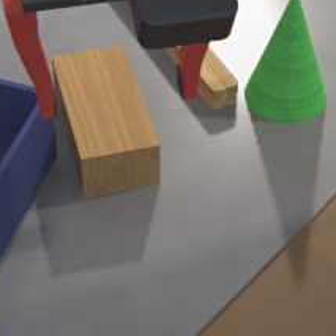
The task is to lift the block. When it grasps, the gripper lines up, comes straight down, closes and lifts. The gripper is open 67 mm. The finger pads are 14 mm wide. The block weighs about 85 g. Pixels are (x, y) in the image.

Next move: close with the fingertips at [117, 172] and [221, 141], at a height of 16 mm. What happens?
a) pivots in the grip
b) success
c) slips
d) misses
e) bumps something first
e
